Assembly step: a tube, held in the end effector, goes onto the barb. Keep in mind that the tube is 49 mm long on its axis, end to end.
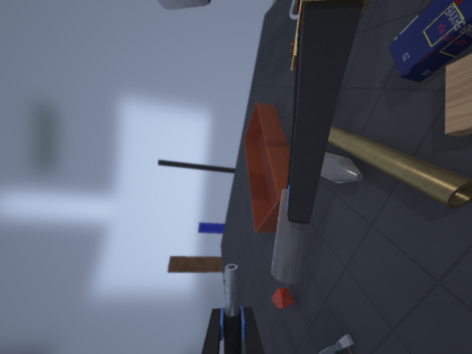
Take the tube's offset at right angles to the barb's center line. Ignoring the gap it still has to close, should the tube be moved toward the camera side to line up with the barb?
No

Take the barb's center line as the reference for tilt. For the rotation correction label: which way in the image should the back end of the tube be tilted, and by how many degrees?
Left, 7.4°

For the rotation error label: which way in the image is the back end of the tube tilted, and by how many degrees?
Right, 7.4°

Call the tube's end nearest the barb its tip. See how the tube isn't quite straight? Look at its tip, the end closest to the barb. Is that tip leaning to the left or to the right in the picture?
Left

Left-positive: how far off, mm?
-32 mm

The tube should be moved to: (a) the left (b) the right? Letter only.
a

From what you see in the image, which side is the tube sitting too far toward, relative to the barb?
The right
